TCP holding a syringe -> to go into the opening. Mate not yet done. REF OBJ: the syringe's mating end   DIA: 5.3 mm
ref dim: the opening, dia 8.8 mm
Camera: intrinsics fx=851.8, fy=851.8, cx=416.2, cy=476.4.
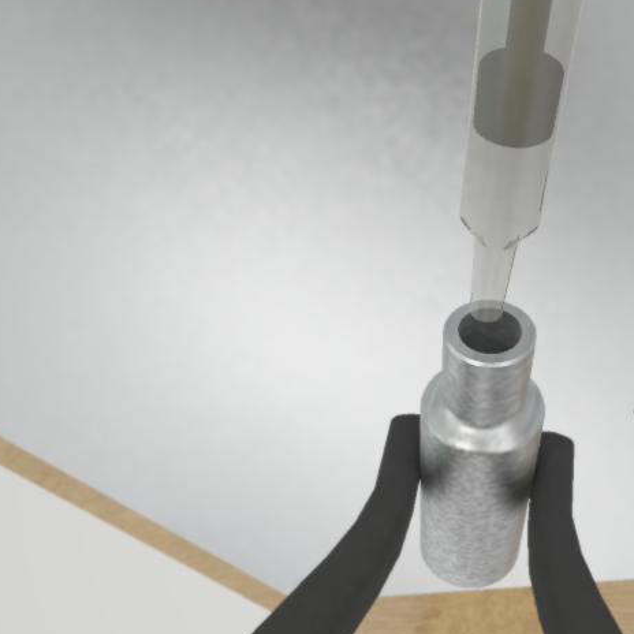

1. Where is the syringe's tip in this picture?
(485, 310)
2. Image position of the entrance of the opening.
(489, 330)
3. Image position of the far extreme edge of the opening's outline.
(491, 308)
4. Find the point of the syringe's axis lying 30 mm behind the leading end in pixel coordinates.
(518, 88)
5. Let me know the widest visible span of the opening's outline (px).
64 px
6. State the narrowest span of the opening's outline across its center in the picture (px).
46 px
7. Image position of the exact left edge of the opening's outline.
(458, 327)
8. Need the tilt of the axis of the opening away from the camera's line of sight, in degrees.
45°
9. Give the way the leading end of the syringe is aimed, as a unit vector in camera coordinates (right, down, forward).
[-0.04, 0.59, 0.81]
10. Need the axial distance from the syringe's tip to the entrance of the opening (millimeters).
6.5 mm
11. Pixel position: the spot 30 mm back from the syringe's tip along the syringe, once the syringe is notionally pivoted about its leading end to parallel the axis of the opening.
(505, 91)
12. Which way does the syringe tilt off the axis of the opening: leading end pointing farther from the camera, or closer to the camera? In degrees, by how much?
closer, 1°
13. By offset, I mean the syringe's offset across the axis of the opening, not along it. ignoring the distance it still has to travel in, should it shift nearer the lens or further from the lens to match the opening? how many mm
further from the lens, 3.0 mm
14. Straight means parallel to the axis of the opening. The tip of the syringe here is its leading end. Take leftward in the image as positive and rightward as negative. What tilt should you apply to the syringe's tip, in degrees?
-3°
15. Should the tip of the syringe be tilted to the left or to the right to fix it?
The tip should be tilted to the right.
